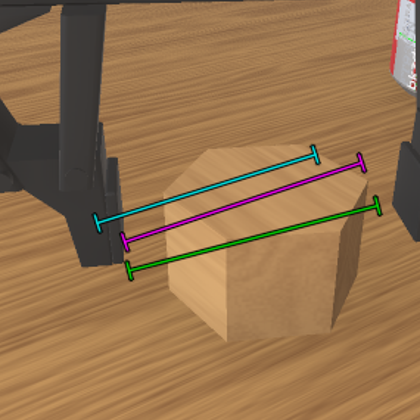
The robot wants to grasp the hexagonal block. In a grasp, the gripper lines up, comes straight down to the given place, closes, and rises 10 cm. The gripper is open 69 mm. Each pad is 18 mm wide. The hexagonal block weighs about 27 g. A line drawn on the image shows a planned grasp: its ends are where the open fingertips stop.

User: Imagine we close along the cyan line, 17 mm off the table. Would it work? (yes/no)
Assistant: no
